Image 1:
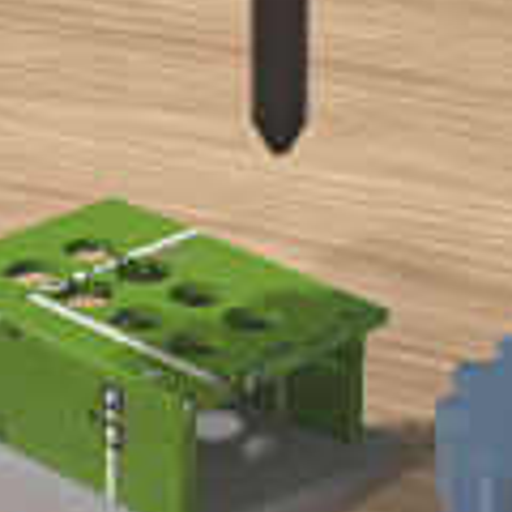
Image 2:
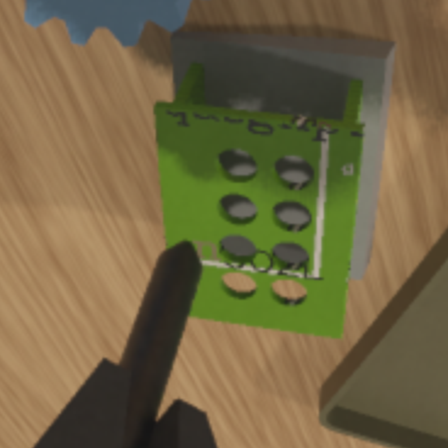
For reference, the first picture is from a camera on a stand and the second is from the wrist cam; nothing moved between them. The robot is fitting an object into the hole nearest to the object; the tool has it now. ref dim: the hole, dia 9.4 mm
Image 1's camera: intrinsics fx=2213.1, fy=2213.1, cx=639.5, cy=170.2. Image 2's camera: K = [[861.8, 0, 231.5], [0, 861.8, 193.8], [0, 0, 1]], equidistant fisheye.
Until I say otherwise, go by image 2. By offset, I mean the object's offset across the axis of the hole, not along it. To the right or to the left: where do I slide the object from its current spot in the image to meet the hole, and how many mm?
To the right, 4 mm
